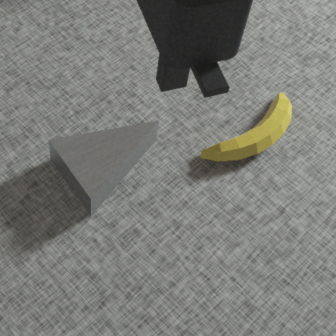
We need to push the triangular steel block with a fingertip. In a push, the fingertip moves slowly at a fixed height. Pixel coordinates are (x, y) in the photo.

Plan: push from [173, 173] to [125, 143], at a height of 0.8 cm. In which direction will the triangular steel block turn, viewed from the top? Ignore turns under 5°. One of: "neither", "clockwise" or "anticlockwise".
anticlockwise
